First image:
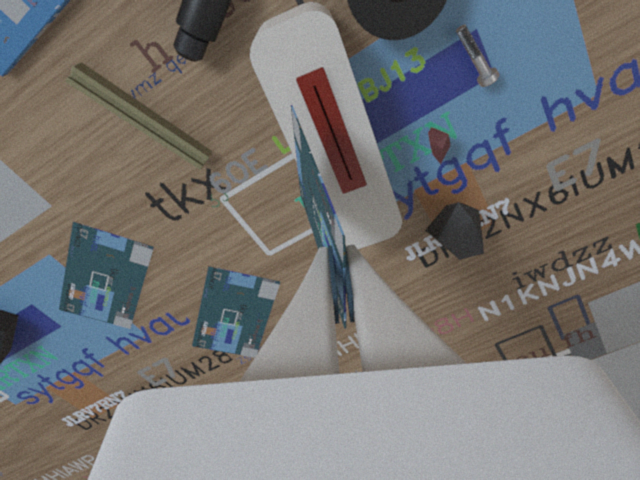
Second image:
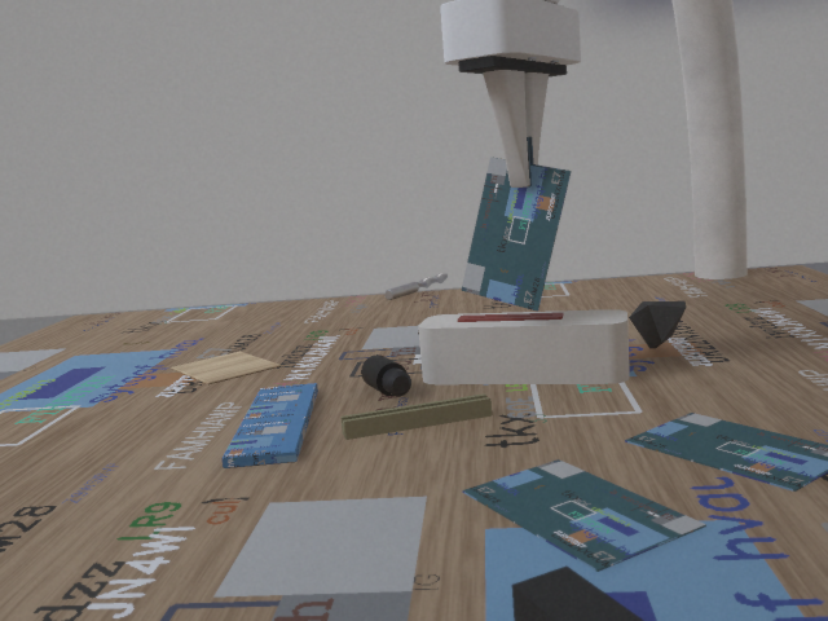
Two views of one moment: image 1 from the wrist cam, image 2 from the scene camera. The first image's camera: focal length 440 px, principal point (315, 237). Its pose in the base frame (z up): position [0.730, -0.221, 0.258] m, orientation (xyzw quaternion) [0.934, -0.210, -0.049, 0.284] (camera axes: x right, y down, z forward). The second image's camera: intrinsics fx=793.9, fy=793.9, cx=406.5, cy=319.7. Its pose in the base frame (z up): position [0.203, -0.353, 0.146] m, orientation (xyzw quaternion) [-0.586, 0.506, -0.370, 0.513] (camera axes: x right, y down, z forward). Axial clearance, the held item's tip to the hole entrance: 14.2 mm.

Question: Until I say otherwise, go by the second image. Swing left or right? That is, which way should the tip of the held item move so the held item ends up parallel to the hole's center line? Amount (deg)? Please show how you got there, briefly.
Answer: Tip at (498, 300)
50 mm back along its center line: (516, 221)
If it were straight, that would be at (493, 220)
The difference has a component of 23.0 px right
At about 1.64 px/mm, that's 23.0 / 1.64 = 14.0 mm
Its rear end leans asin(14.0 / 50) = 16° that way, so its tip points left
Answer: right, 16 deg

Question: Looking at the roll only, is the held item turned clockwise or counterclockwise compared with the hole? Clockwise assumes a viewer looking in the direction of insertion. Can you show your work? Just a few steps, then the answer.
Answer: Across its tip, its midline runs from (463, 291) to (535, 310)
Matched to the hole, that would run from (459, 291) to (538, 310)
So it's rolled about 17° clockwise
Answer: clockwise

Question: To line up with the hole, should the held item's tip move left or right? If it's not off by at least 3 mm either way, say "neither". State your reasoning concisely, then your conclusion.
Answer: Tip at (498, 300), hole at (509, 316)
Gap along the axis ≈ 14.2 mm
Pushed straight in, it lands at (500, 322)
Its miss has a component of 10.3 px left
Scale that way ≈ 1.57 px/mm
Offset = 10.3 / 1.57 = 6.6 mm
Answer: right

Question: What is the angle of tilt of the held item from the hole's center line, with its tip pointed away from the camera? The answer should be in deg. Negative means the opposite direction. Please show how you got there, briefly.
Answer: If it were straight, the held item would be seen about 79° from end-on
It's seen about 84° from end-on
Its rear end leans 84 - 79 = 5° away from the camera, so its tip points toward the camera
Answer: -5

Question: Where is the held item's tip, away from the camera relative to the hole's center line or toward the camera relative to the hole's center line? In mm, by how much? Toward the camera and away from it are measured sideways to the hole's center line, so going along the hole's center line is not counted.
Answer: toward, 18.5 mm
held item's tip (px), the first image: (296, 154)
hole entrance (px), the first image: (333, 135)
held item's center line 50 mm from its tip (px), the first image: (321, 221)
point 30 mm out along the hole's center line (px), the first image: (337, 159)
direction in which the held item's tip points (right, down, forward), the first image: [-0.23, -0.69, 0.68]
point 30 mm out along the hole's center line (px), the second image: (507, 270)
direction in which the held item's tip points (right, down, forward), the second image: [-0.20, 0.97, 0.16]
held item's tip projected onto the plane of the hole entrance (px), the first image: (296, 143)

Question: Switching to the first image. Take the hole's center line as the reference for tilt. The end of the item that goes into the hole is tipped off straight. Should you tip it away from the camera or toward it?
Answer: away

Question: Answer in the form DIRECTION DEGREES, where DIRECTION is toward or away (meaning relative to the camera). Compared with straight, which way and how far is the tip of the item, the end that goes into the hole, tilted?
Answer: toward 13
